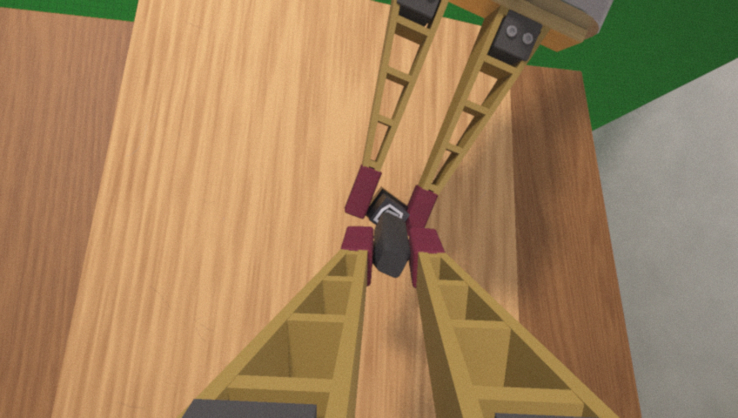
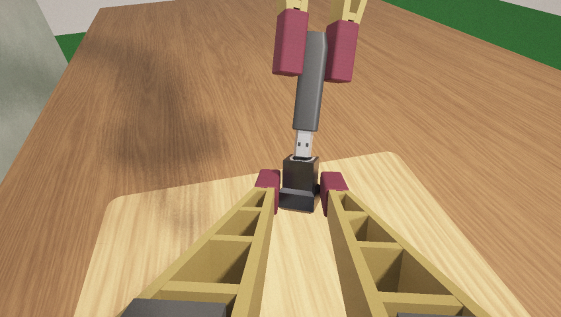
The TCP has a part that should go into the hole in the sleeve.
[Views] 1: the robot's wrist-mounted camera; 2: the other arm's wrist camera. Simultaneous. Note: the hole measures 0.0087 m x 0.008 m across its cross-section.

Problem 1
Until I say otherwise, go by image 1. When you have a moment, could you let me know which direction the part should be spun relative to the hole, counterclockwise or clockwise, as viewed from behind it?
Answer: Clockwise
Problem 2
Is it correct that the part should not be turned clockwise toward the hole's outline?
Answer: No
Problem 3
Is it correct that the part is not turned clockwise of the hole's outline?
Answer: Yes
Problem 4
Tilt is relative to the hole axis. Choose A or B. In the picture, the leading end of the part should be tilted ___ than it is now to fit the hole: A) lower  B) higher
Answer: A
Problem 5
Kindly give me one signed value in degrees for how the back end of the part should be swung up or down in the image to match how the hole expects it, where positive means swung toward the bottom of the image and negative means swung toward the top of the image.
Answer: -3°
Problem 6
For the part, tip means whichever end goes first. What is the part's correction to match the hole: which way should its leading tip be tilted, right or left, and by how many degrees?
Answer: Left, 6 degrees
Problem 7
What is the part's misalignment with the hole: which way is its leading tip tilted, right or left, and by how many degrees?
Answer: Right, 6 degrees
